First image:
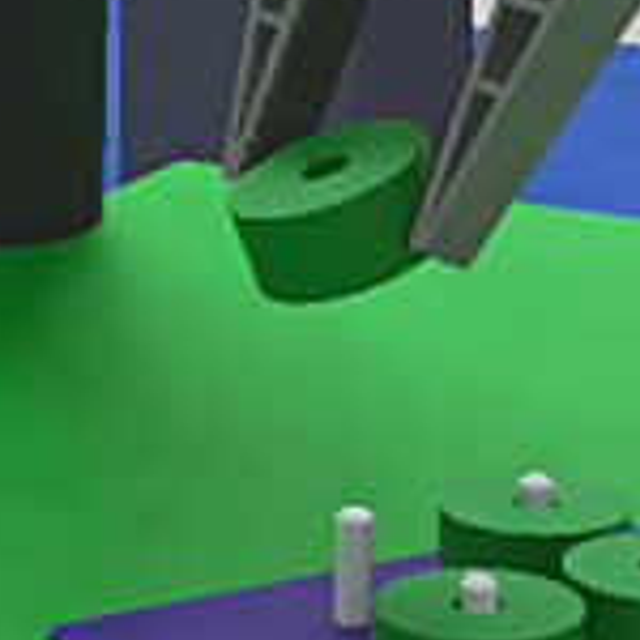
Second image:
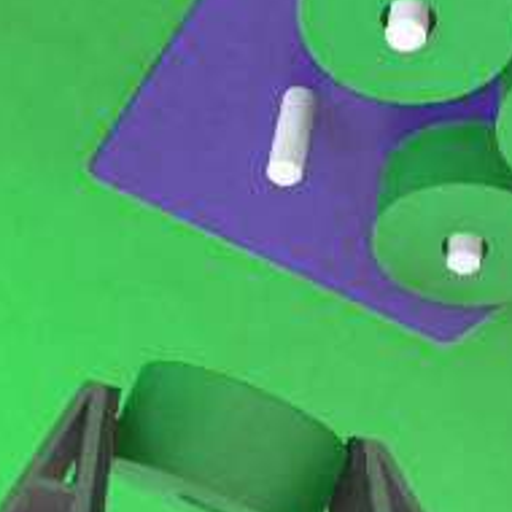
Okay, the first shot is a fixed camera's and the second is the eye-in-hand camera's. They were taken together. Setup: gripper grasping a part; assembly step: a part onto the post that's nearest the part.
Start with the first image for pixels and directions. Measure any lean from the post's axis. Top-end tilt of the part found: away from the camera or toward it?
The top end is tilted 9° toward the camera.
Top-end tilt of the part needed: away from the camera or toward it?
The top end needs tilting 9° away from the camera.
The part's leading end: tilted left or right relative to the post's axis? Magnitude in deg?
right, 20 deg
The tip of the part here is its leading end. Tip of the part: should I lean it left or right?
Left.
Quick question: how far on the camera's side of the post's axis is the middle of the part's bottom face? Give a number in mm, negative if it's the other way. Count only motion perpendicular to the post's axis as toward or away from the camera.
+3.7
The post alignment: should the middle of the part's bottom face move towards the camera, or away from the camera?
away
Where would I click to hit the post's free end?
x=354, y=511
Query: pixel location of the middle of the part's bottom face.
x=356, y=253
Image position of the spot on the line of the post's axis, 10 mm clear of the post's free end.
x=355, y=456
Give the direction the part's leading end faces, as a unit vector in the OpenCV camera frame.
[0.30, 0.86, 0.40]
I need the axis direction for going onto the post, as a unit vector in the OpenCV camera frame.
[-0.04, 0.96, 0.27]
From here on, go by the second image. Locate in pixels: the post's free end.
x=283, y=177
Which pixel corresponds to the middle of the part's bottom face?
x=244, y=410
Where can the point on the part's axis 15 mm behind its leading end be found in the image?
x=207, y=497
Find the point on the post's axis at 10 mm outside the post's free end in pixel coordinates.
x=274, y=219
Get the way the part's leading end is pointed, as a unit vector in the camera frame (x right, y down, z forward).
[0.39, -0.88, 0.27]
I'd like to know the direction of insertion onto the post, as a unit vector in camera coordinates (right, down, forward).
[0.18, -0.80, 0.58]
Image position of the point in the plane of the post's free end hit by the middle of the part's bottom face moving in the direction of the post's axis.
x=289, y=191
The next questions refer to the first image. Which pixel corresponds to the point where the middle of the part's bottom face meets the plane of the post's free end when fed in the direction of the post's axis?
x=350, y=517
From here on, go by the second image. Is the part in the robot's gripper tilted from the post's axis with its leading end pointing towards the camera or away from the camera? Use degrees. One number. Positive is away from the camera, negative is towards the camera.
-19
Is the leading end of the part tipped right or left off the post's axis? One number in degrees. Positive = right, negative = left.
+11
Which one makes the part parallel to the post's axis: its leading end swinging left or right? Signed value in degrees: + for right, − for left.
-11
